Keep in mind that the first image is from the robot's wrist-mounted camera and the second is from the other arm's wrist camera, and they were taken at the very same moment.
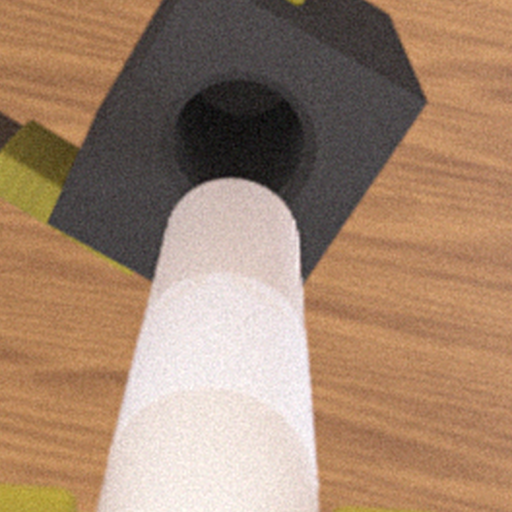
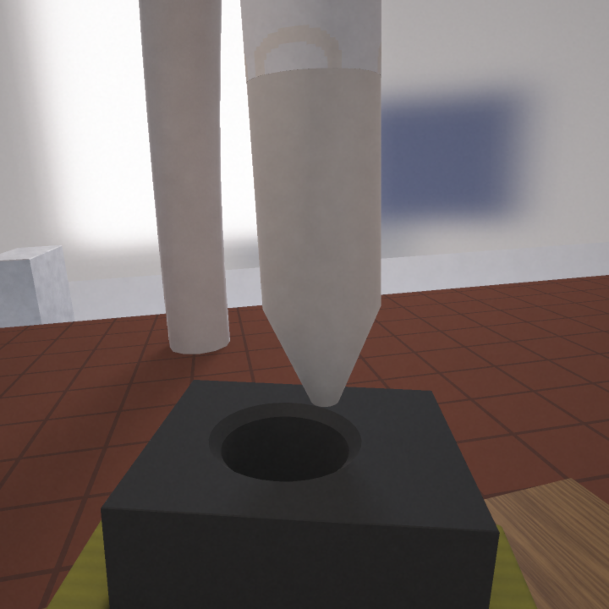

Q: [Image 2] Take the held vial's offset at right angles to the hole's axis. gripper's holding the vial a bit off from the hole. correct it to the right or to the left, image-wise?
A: to the left

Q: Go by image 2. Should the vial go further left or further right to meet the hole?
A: left

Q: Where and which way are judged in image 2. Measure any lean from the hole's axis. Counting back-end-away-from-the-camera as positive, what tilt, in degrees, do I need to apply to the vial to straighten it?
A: 2 degrees

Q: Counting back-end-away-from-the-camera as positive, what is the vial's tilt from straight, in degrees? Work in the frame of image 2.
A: -2 degrees

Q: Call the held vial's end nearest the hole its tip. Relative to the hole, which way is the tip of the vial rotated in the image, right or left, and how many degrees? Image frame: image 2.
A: Right, 4 degrees

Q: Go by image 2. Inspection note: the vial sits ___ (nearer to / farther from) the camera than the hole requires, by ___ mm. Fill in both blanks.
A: Farther from, 2.8 mm
